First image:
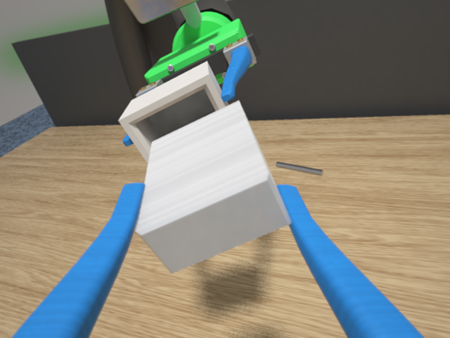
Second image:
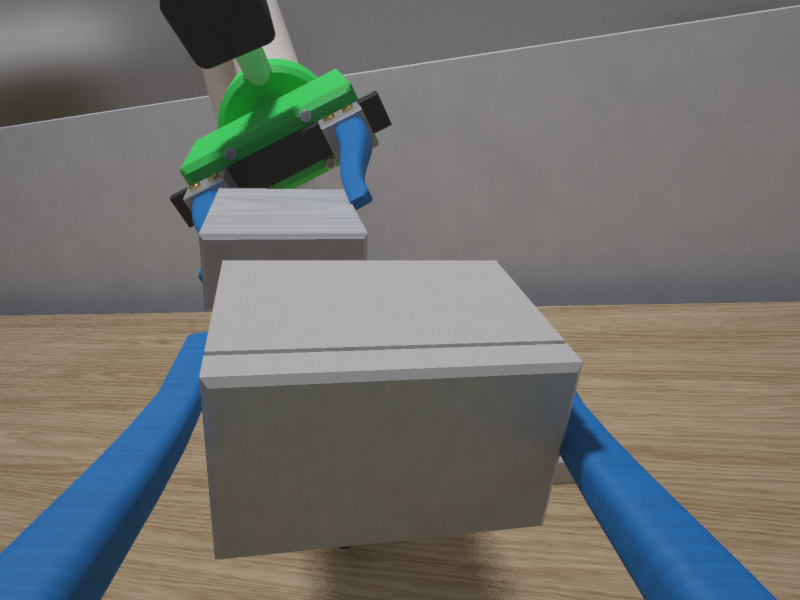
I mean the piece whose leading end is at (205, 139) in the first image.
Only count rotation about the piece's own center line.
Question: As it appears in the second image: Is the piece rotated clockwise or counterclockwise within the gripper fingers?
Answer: Clockwise

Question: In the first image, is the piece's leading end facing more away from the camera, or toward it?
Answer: Away

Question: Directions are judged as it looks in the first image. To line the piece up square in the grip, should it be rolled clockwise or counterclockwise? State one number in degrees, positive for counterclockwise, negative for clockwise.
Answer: -28
